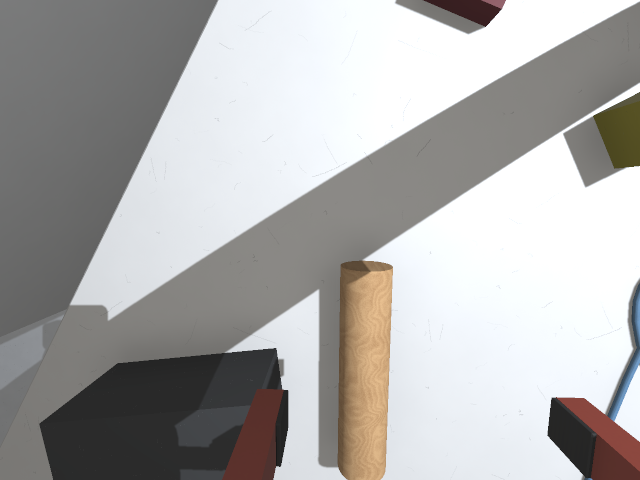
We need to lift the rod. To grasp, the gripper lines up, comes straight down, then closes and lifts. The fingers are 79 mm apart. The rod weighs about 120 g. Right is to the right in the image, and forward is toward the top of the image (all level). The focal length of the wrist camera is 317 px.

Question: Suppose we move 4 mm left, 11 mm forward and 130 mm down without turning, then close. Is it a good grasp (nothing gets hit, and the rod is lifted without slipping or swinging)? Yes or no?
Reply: No

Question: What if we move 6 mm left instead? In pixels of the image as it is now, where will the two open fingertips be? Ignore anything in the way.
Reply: [270, 407] and [529, 415]

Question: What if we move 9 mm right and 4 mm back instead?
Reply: [316, 421] and [576, 429]

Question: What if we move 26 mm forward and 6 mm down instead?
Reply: [289, 321] and [544, 327]
